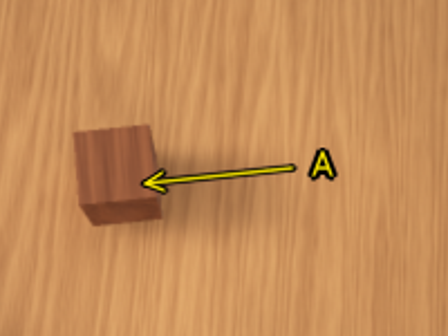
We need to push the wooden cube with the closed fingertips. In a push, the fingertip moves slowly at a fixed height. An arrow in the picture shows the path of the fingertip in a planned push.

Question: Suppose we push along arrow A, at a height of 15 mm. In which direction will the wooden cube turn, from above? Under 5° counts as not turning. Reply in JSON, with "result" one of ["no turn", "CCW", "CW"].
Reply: {"result": "CW"}
